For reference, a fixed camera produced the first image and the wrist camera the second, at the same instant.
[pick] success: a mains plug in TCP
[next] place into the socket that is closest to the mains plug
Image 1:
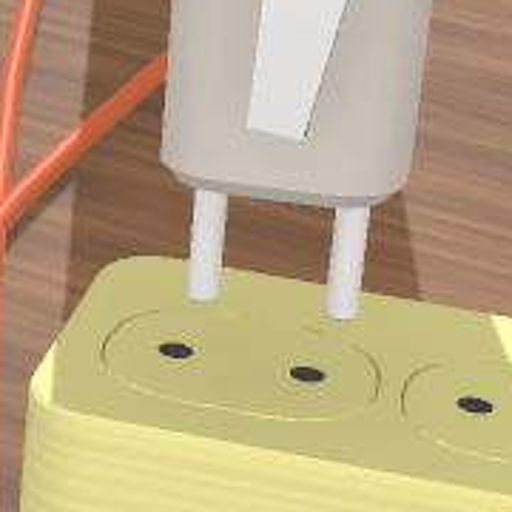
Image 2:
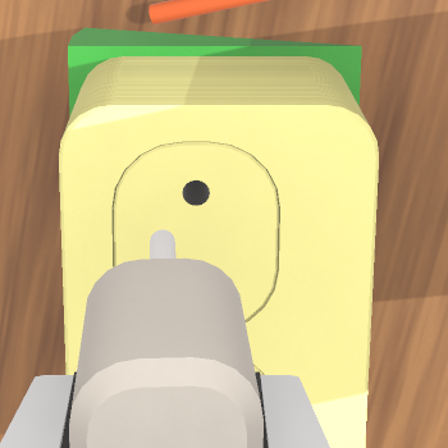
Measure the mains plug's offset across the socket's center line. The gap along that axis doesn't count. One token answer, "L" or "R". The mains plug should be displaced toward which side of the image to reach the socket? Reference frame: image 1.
L

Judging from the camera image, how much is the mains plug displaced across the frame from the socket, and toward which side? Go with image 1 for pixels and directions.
3 mm toward the right

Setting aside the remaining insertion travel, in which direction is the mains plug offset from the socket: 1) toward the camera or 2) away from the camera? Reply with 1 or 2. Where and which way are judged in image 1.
1

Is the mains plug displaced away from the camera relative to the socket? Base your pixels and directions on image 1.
No

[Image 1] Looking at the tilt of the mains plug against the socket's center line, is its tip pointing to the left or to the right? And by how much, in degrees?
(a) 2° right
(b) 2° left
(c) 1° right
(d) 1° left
a

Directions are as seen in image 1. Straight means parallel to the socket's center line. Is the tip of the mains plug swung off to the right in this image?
Yes.

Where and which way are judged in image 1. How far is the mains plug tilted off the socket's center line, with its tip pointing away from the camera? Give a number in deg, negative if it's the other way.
-3

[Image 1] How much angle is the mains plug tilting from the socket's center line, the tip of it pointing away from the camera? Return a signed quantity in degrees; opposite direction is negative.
-3

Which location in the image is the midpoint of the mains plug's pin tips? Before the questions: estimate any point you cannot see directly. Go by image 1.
(271, 307)

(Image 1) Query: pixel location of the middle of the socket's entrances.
(241, 362)

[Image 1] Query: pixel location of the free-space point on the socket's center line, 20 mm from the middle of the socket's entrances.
(259, 230)

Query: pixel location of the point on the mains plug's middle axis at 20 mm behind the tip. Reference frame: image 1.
(285, 165)

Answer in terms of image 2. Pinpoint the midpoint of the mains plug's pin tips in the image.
(162, 290)

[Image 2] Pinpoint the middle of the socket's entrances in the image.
(196, 239)

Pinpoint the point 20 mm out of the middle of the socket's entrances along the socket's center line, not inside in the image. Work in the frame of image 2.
(196, 296)

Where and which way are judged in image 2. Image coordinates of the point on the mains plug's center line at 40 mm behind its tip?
(166, 438)

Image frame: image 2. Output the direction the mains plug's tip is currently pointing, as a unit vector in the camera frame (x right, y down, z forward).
[-0.04, -0.17, 0.98]

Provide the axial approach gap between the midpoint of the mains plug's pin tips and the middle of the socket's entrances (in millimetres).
12 mm

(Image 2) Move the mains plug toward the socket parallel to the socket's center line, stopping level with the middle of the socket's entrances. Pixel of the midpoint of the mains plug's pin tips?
(164, 257)

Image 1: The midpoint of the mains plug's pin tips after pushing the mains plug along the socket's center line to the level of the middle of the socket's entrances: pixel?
(259, 384)

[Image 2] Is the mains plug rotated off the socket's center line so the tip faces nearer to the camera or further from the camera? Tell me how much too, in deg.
Further, 3°

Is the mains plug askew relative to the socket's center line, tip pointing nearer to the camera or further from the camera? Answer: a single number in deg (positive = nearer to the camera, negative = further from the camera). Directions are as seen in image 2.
-3
